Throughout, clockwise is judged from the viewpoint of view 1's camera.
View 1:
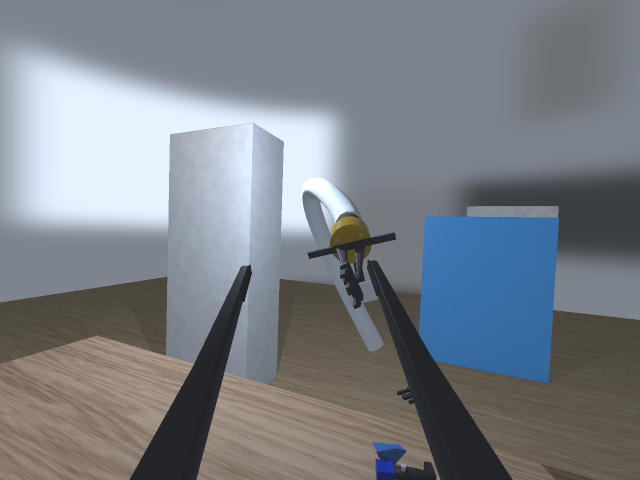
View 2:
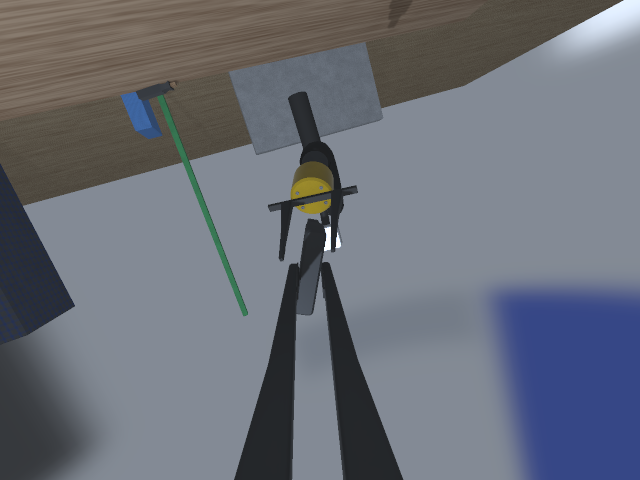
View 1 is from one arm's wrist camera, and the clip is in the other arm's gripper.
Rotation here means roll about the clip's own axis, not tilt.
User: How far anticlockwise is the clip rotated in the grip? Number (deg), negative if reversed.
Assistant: +11

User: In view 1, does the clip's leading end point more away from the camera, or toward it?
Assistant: toward

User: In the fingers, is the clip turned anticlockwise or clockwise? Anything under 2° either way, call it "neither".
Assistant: anticlockwise

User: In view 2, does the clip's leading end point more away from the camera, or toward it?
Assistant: away
